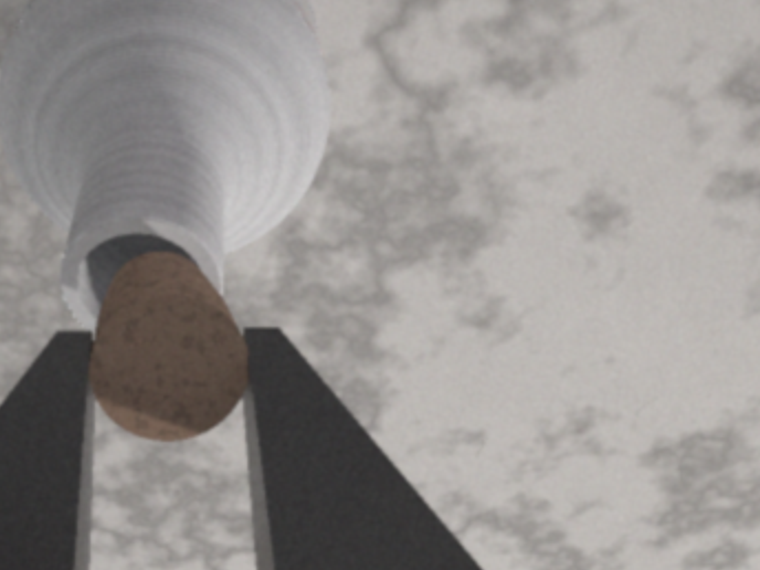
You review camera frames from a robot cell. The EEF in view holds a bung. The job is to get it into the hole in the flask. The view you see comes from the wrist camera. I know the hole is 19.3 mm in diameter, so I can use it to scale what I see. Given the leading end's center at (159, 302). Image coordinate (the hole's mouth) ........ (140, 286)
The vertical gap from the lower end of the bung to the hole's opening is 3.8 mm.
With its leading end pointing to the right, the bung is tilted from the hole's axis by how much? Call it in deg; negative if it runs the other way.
-5
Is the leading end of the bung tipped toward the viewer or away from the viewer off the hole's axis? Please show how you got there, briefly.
If it were straight, the bung would be seen about 38° from end-on
It's seen about 20° from end-on
Its tail end leans 38 - 20 = 18° toward the viewer, so its leading end points away from the viewer
Answer: away
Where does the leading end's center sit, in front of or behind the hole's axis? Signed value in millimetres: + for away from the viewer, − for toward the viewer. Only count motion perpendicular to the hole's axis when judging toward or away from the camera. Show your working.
Leading end at (159, 302), hole at (140, 286)
Gap along the axis ≈ 3.8 mm
Pushed straight in, it lands at (161, 286)
Its miss has a component of 2.3 px toward the viewer
Scale that way ≈ 5.3 px/mm
Offset = 2.3 / 5.3 = 0.4 mm
Answer: -0.4
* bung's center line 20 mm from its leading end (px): (167, 356)
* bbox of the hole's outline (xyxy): [76, 233, 204, 335]
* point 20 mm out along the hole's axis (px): (128, 378)
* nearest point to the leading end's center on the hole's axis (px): (138, 302)
